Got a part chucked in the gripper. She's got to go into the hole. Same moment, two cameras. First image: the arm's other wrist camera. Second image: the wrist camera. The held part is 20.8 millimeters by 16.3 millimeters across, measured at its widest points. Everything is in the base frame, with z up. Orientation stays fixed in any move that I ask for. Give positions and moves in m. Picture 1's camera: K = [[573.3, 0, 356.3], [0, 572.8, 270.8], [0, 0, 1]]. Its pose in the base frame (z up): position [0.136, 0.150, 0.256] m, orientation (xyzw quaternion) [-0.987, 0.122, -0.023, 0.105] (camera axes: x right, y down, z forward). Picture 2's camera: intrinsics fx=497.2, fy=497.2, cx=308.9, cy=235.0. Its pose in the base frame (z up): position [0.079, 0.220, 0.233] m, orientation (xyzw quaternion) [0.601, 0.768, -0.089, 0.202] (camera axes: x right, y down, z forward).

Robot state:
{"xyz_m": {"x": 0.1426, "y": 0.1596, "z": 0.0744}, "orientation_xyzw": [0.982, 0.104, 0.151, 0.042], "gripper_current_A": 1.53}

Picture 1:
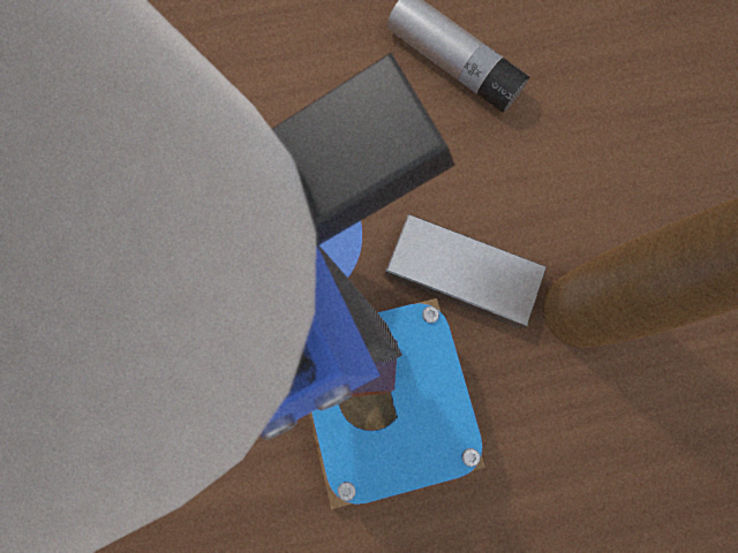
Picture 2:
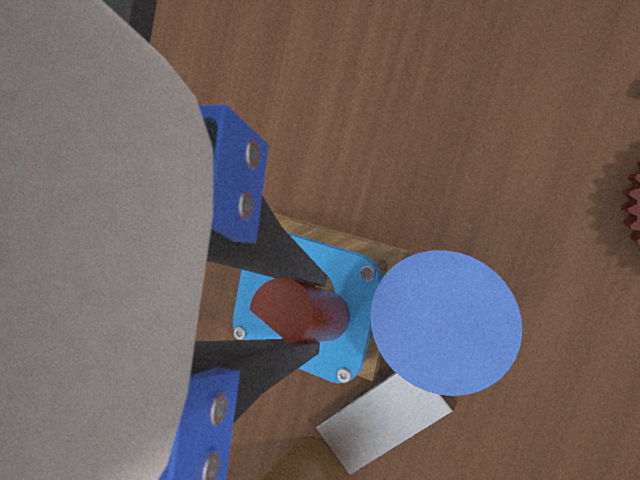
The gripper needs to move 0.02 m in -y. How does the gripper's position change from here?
{"x": 0.0000, "y": -0.0200, "z": 0.0000}
